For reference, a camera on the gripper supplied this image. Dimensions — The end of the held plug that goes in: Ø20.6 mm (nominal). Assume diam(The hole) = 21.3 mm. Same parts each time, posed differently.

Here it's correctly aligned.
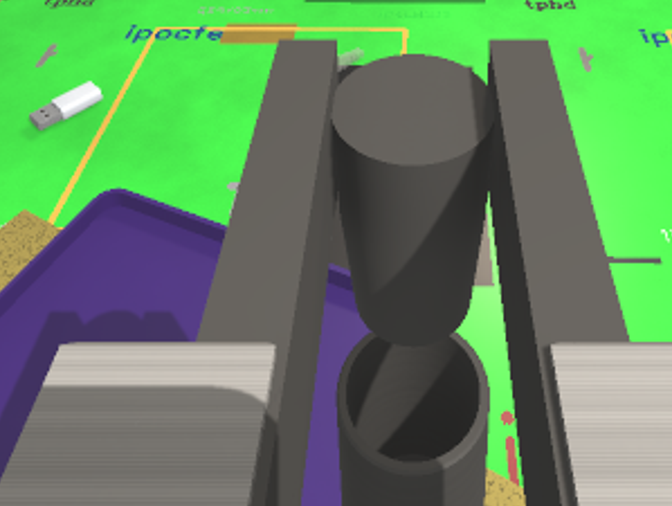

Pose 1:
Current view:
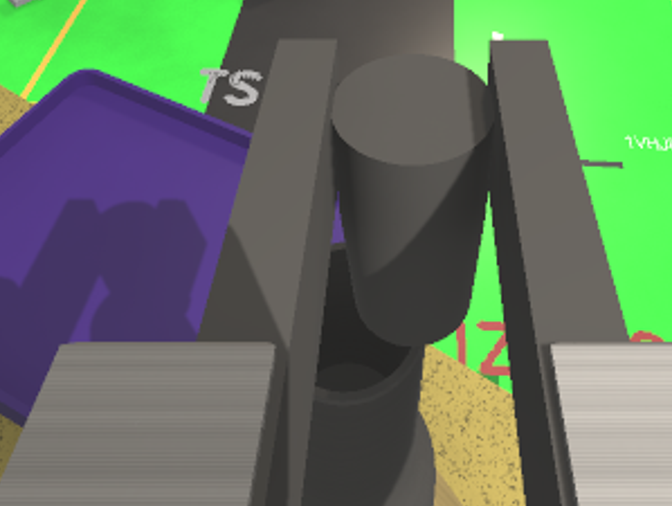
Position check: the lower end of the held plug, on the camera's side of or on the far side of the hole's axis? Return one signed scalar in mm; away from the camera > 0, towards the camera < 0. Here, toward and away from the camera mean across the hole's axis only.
1
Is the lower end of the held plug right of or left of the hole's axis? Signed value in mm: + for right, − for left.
10
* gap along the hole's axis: 6 mm

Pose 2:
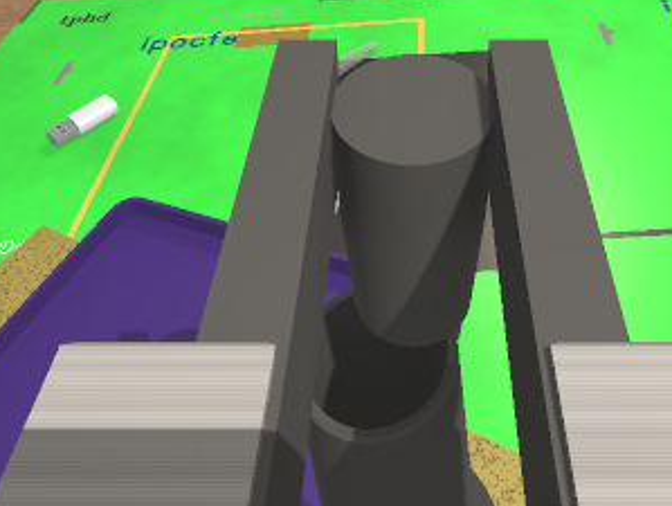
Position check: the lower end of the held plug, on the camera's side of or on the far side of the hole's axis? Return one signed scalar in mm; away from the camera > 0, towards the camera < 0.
3
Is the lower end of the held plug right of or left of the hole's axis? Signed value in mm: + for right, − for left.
7
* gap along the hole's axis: 7 mm

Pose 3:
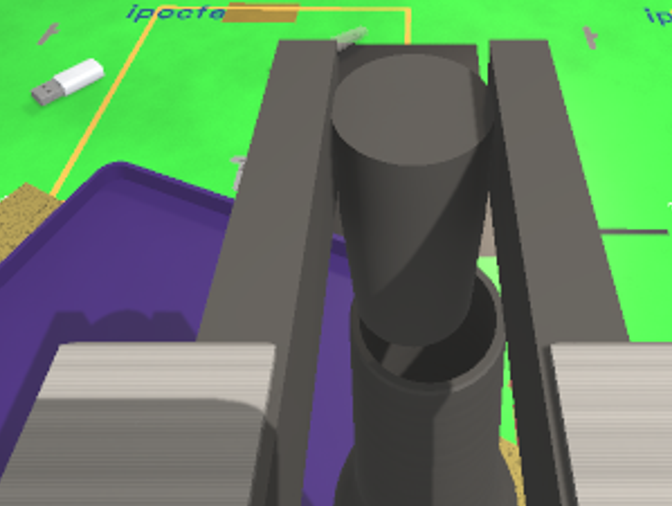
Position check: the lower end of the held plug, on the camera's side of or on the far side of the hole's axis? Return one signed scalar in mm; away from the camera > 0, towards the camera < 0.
-2
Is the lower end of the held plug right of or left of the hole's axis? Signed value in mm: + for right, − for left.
-2
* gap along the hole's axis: 8 mm

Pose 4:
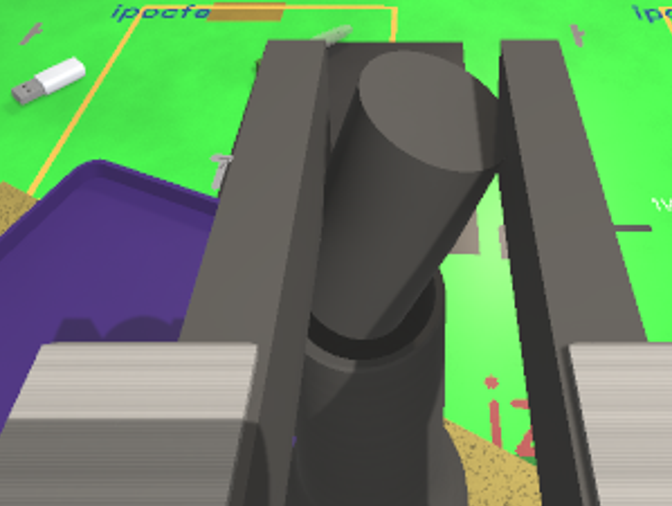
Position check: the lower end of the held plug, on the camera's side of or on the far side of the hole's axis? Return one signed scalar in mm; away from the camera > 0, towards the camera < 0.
-1
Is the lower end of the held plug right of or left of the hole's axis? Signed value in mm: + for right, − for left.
-2
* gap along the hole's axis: 3 mm

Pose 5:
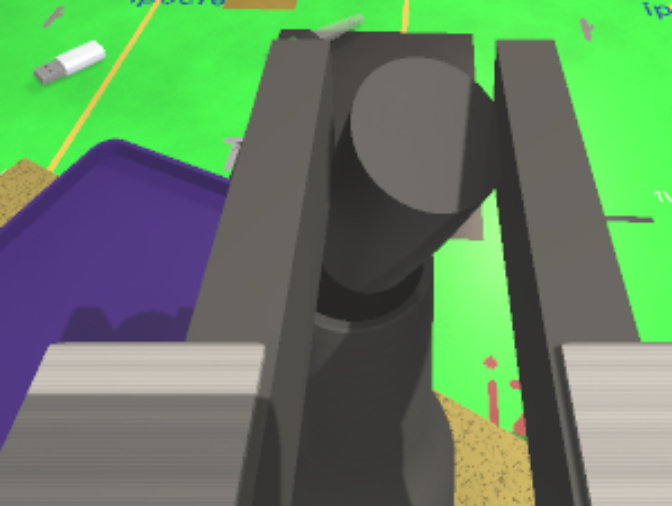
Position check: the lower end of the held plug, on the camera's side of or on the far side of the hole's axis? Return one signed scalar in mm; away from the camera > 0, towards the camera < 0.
1
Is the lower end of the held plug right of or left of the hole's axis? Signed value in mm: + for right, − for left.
1
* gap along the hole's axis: 4 mm

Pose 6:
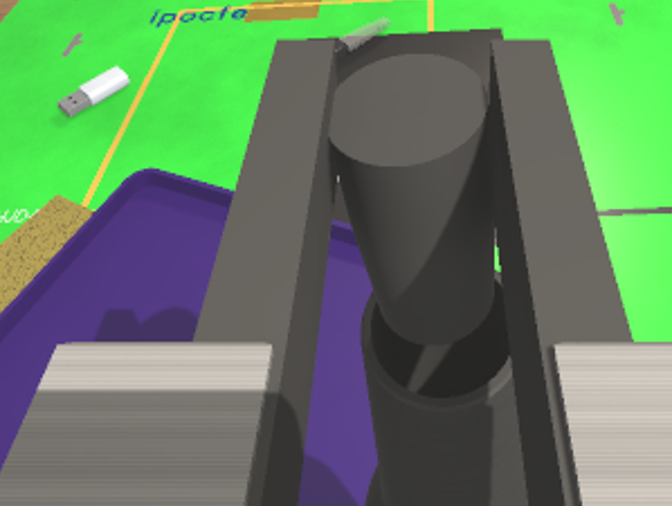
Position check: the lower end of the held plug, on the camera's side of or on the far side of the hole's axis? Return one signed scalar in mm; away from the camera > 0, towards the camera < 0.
3
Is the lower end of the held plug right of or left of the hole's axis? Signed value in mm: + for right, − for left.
-1
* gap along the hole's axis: 3 mm

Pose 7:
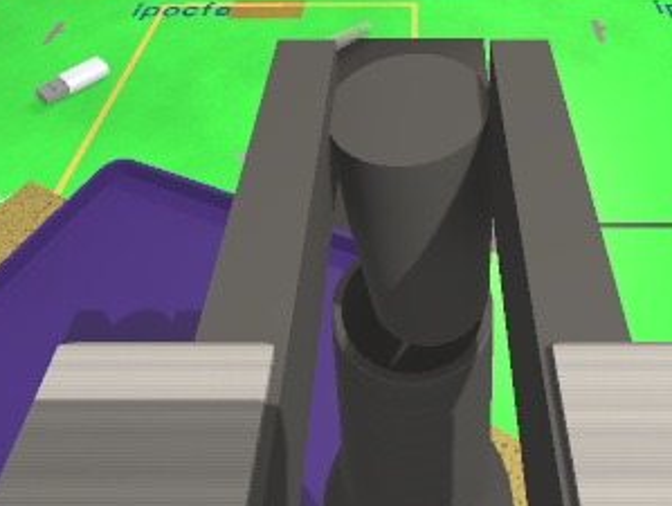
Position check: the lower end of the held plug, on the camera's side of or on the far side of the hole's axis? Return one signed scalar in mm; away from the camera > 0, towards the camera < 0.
0
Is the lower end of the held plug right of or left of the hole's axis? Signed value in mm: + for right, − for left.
3
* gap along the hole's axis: 3 mm
